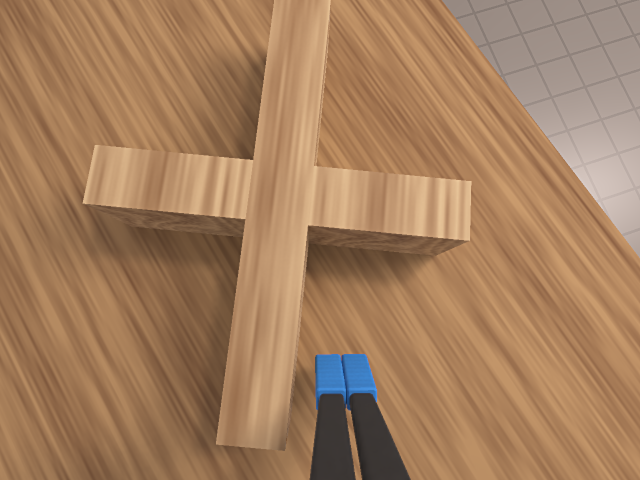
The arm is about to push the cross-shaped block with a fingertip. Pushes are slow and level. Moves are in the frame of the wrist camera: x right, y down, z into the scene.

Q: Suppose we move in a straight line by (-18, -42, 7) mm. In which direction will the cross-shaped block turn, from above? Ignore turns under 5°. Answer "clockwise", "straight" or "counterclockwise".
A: clockwise

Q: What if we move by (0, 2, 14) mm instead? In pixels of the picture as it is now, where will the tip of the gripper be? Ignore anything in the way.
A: (338, 355)

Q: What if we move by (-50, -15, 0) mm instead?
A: (194, 319)

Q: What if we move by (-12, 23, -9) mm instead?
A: (303, 445)

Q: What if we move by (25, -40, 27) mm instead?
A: (397, 245)
